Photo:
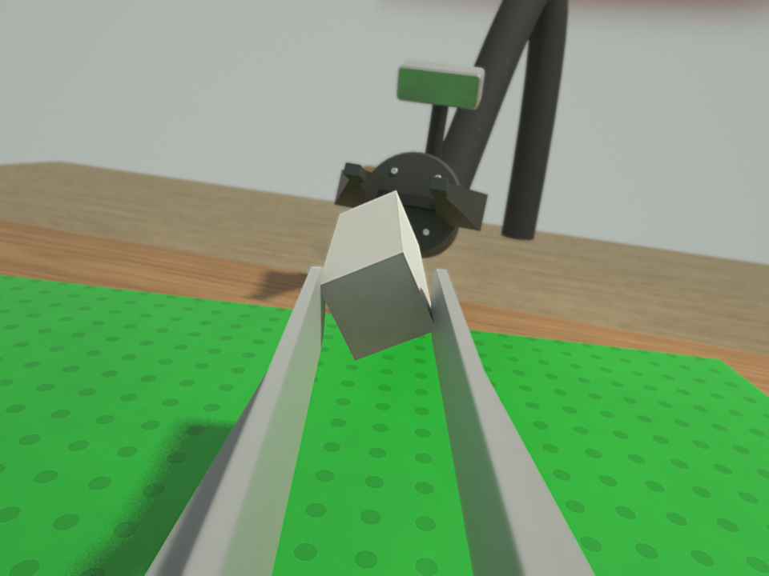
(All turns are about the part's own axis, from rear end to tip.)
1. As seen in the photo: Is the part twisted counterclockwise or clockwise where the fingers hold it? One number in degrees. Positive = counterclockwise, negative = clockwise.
24
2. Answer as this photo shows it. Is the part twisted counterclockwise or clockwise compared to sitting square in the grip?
counterclockwise
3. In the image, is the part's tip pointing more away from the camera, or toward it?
away
